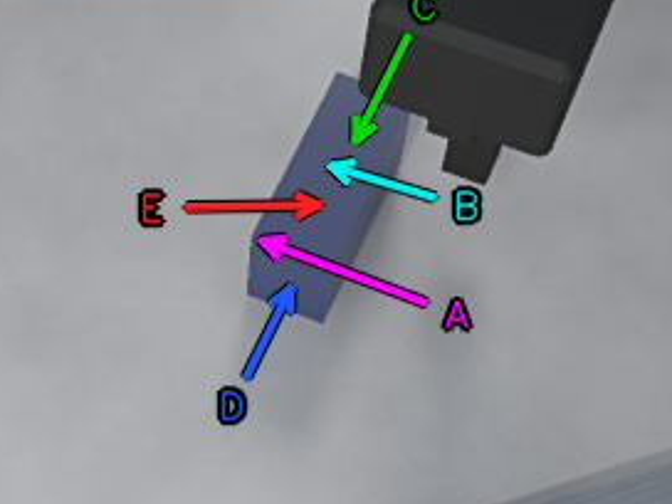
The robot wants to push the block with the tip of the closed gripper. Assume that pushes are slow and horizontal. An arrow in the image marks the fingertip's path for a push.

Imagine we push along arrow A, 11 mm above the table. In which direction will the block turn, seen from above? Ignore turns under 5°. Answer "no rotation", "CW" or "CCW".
CW
